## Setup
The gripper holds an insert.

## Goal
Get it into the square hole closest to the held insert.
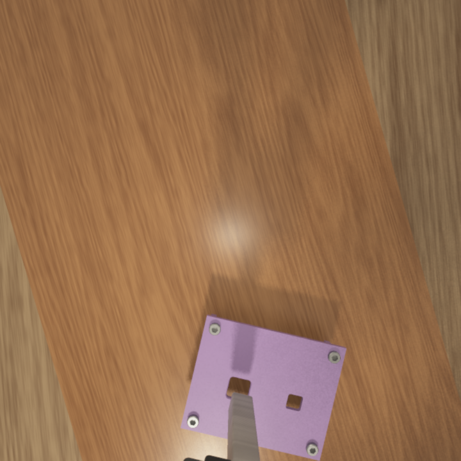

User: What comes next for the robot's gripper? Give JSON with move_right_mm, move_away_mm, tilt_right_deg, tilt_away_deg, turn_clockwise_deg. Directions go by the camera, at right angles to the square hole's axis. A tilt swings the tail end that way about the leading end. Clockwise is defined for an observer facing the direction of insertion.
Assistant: {"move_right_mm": -0.5, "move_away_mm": 0.1, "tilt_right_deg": 0, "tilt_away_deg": 0, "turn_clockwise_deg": 0}
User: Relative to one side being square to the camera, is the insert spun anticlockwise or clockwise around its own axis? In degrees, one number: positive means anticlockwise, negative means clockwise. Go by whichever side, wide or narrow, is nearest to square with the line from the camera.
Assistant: -16
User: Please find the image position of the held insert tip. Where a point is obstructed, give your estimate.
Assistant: [240, 404]
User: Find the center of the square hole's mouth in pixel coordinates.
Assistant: [238, 389]
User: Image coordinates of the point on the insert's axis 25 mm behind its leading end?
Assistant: [242, 445]
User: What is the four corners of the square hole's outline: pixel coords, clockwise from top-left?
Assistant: [230, 376], [251, 381], [246, 402], [225, 397]
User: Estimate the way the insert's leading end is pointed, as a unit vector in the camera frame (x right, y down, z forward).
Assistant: [0.00, -0.01, 1.00]
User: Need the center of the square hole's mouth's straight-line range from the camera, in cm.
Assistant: 15.9 cm
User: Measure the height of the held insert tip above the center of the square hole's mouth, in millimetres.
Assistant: 12.1 mm
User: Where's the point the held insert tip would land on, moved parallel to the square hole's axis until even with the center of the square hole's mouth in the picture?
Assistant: [239, 389]
